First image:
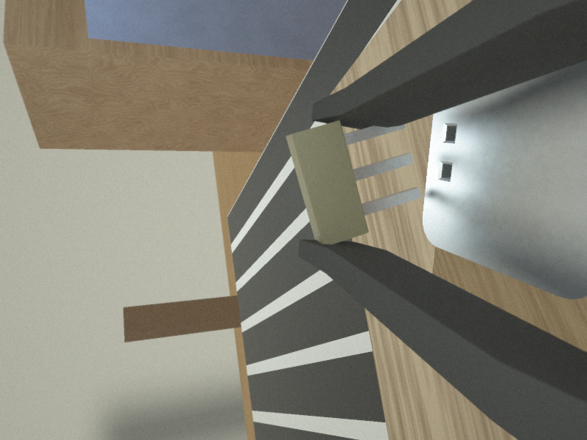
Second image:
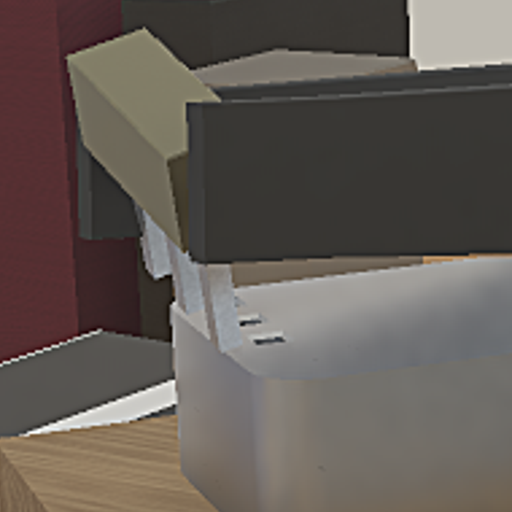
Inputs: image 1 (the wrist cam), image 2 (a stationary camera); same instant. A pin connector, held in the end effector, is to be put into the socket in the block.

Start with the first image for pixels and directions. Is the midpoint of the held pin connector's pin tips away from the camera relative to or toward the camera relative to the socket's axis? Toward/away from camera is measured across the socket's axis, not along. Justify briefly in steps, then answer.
The first image: leading end at (410, 158), socket at (449, 133)
The second image: leading end at (193, 305), socket at (247, 319)
Let g be the gap along the axis, d the offset away from the first image's camera, and s the offset downward in the first image
s ≈ 8.3 mm
In the first image it looks 11.5 mm out along the axis: 0.76 g + 0.65 d - 0.02 s = 11.5
In the second image it looks -8.0 mm across the axis (right is positive): -0.94 d + 0.33 s = -8.0
Solving: g = 5.6 mm, d = 11.4 mm
So: Away
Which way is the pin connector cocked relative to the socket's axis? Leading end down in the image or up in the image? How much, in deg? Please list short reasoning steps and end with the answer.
Leading end at (410, 158)
30 mm back along its center line: (326, 183)
If it were straight, that would be at (330, 157)
The difference has a component of 27.7 px down in the image
At about 3.14 px/mm, that's 27.7 / 3.14 = 8.8 mm
Its back end leans asin(8.8 / 30) = 17° that way, so its leading end points up in the image
So: Up, 17°
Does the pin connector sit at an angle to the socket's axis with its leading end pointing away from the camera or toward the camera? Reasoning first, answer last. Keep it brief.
If it were straight, the pin connector would be seen about 54° from end-on
It's seen about 67° from end-on
Its back end leans 67 - 54 = 13° away from the camera, so its leading end points toward the camera
So: Toward
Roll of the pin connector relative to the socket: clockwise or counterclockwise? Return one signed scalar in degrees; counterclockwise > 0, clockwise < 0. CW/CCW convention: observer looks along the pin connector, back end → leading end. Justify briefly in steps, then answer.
Across its leading end, its midline runs from (400, 117) to (419, 197)
Matched to the socket, that would run from (402, 117) to (417, 196)
So it's rolled about 6° counterclockwise
So: 6
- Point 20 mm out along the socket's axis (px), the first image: (395, 131)
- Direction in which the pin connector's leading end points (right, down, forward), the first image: [0.95, -0.29, 0.11]
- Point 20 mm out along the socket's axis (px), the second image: (240, 194)
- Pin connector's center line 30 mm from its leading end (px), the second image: (163, 136)
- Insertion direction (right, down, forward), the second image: [0.08, 0.96, 0.27]
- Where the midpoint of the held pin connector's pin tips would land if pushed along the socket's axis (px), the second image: (195, 341)
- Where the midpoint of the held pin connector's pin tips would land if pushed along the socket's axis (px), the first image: (424, 158)
